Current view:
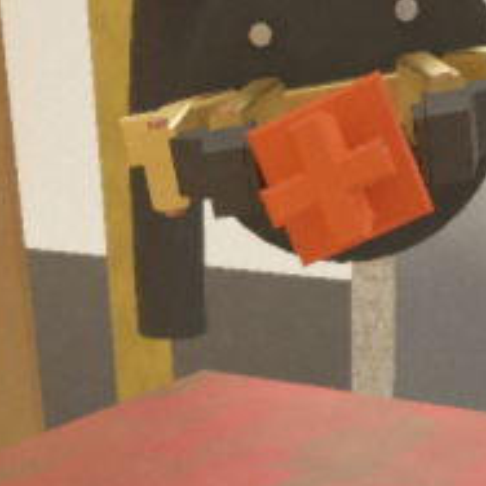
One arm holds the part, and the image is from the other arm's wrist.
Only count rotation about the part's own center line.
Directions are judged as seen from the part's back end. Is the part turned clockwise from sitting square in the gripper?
Yes
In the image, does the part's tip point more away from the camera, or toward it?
Toward
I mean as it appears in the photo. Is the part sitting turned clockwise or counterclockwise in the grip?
Counterclockwise
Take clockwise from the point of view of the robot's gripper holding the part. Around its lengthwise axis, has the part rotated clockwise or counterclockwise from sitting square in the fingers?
Clockwise
